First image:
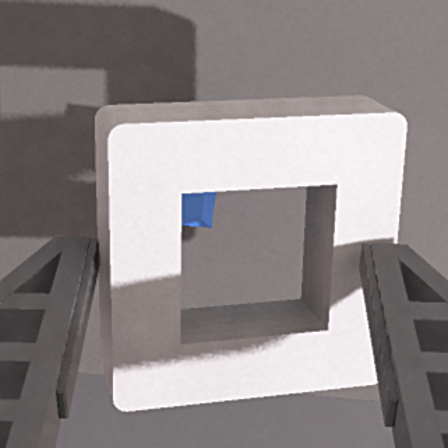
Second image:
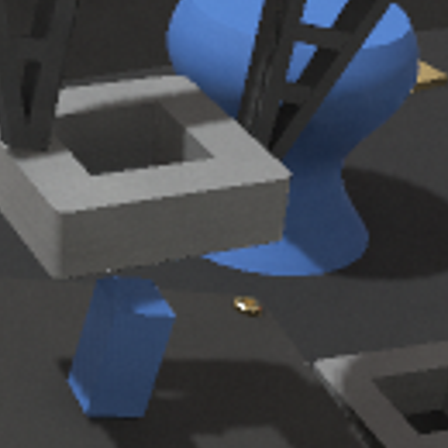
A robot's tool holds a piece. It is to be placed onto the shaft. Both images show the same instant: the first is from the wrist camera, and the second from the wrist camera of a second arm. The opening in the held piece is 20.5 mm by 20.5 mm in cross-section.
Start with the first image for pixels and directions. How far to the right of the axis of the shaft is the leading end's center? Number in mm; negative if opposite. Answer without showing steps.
6.8
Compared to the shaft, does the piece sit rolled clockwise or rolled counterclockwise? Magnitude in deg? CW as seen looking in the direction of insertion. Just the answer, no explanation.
Counterclockwise, 6 deg
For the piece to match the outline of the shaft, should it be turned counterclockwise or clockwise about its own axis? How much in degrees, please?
Clockwise, 6 deg
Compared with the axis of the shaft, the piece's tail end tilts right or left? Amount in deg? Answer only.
Right, 12 deg
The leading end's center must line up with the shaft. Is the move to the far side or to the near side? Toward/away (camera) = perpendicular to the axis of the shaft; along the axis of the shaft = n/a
Near side
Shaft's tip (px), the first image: (182, 195)
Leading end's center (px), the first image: (234, 236)
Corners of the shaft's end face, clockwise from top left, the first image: (163, 172), (206, 177), (201, 218), (158, 214)
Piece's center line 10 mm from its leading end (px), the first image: (255, 261)
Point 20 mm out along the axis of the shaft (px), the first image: (184, 237)
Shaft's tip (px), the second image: (139, 287)
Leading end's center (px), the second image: (120, 201)
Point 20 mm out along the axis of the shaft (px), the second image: (173, 179)
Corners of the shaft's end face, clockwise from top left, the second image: (114, 276), (151, 279), (164, 299), (126, 296)
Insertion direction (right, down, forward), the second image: [-0.30, 0.80, 0.52]
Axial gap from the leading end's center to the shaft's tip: 14.7 mm
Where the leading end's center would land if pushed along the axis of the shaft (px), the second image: (96, 282)
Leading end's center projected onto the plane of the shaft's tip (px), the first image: (228, 205)
